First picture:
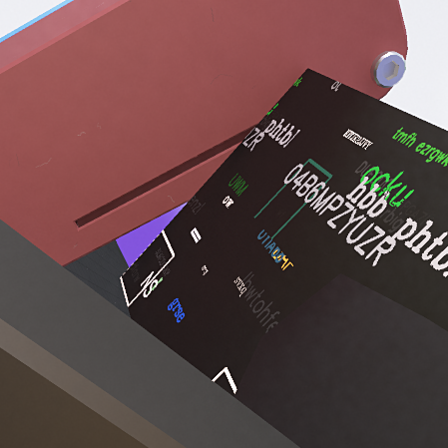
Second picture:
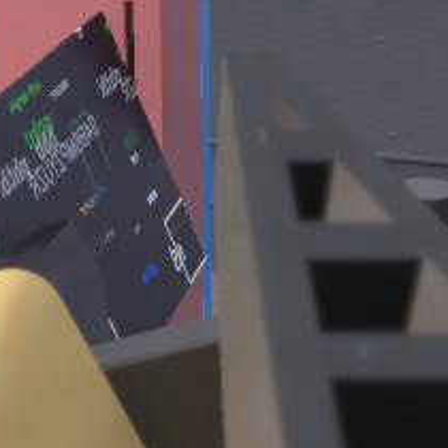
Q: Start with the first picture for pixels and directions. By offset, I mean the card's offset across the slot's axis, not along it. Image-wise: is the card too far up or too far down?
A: Too far down
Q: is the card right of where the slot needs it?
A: yes
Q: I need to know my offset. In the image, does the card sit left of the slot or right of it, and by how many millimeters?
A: Right of it, 2.2 mm
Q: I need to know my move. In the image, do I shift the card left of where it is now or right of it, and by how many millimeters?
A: Left of it, 2.2 mm
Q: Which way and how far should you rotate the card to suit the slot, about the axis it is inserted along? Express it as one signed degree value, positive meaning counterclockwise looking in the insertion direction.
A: -22°
